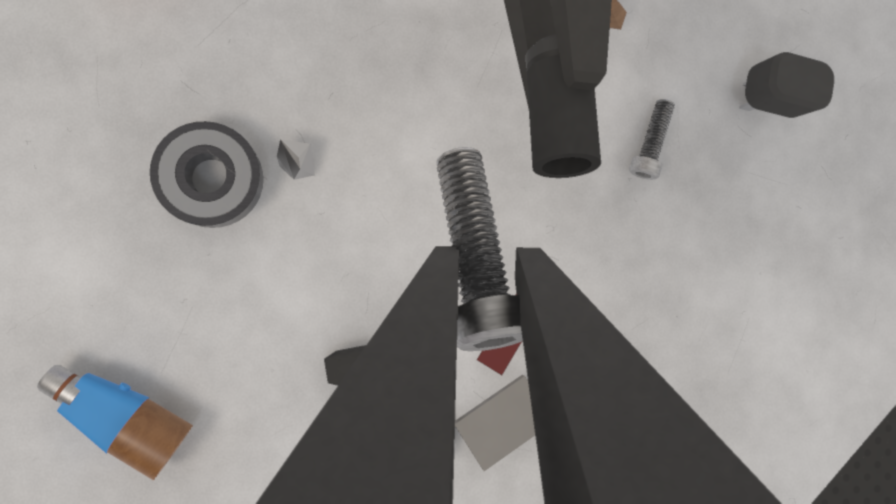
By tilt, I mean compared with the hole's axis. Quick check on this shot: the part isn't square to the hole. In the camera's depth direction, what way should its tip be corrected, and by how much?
Toward the camera, 4.4°
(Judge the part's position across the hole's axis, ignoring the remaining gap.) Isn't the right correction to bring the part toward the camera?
No
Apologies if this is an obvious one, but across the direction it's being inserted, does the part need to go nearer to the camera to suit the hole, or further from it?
further
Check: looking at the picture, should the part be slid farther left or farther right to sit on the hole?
Farther right
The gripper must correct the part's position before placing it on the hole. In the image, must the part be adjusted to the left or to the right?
To the right
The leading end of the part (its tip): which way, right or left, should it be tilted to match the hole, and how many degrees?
Right, 8.8°
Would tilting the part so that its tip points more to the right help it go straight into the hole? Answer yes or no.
yes
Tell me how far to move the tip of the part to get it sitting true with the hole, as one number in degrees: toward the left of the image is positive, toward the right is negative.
-8.8°
